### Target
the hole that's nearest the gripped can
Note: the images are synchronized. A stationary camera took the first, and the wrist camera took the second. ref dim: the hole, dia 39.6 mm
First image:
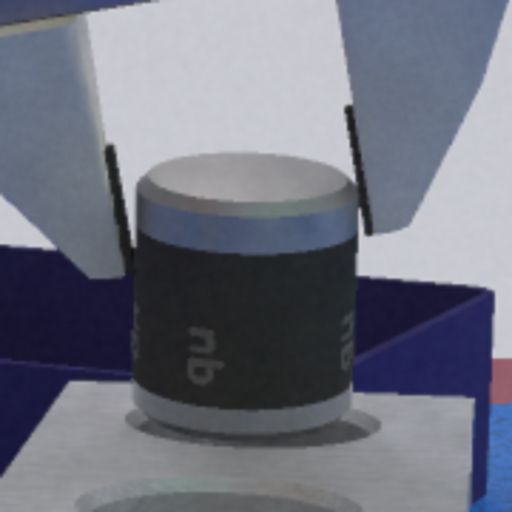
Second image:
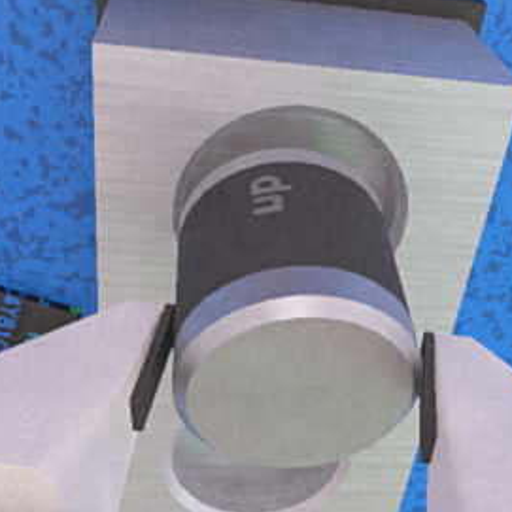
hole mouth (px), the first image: [253, 421]
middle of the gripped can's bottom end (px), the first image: [241, 410]
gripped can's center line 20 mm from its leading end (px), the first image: [244, 296]
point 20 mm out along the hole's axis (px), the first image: [256, 304]
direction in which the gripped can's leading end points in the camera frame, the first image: [-0.03, 0.95, 0.30]
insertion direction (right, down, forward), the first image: [-0.03, 0.98, 0.19]
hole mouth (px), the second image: [292, 217]
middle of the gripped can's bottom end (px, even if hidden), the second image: [281, 230]
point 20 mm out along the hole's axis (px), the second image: [302, 278]
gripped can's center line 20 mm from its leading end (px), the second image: [290, 303]
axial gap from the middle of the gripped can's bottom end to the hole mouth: 2 mm
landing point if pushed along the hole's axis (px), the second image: [280, 224]
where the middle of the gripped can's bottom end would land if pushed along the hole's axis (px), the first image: [241, 422]

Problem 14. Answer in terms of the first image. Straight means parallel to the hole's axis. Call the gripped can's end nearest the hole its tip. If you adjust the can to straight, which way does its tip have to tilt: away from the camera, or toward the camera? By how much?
Toward the camera, 7 degrees

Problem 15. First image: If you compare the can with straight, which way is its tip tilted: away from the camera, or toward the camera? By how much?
Away from the camera, 7 degrees

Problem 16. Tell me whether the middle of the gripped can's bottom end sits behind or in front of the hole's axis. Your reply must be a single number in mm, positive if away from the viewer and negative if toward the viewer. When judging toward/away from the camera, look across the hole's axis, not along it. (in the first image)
-1

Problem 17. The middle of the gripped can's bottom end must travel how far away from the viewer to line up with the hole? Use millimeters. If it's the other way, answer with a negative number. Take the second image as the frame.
-1
